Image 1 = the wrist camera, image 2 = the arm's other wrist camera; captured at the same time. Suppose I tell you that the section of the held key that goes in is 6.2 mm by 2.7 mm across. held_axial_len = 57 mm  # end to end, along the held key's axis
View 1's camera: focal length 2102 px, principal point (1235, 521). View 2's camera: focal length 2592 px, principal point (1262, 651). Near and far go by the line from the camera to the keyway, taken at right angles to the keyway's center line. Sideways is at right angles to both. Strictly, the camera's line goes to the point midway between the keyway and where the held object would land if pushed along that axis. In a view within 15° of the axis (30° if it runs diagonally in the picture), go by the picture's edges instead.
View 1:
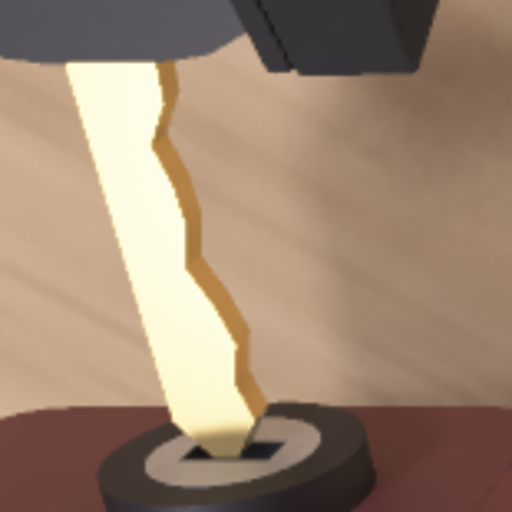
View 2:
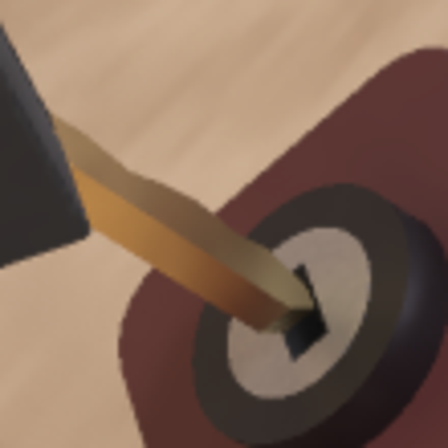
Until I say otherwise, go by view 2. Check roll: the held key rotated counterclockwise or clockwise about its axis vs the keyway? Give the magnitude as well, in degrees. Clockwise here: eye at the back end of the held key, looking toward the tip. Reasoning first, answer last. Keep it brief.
Across its tip, its midline runs from (280, 323) to (311, 298)
Matched to the keyway, that would run from (280, 322) to (311, 298)
So it's rolled about 2° counterclockwise
=> 2° counterclockwise
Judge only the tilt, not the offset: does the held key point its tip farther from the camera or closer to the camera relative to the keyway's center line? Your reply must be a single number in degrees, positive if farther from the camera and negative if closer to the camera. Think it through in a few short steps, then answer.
Tip at (295, 310)
10 mm back along its center line: (181, 236)
If it were straight, that would be at (174, 241)
The difference has a component of 2.5 px closer to the camera
At about 9.84 px/mm, that's 2.5 / 9.84 = 0.3 mm
Its back end leans asin(0.3 / 10) = 2° that way, so its tip points farther from the camera
=> +2
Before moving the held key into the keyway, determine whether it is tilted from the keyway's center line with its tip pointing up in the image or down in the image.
down
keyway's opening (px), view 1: (234, 451)
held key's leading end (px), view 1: (233, 448)
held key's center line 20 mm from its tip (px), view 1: (160, 196)
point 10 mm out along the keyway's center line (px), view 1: (202, 326)
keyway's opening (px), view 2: (298, 312)
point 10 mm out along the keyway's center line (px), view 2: (177, 243)
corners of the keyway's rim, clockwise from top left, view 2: (267, 292), (303, 261), (330, 332), (293, 363)
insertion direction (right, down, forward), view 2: [0.44, 0.32, 0.84]
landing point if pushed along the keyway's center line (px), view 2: (298, 312)
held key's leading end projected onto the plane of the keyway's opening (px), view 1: (234, 451)
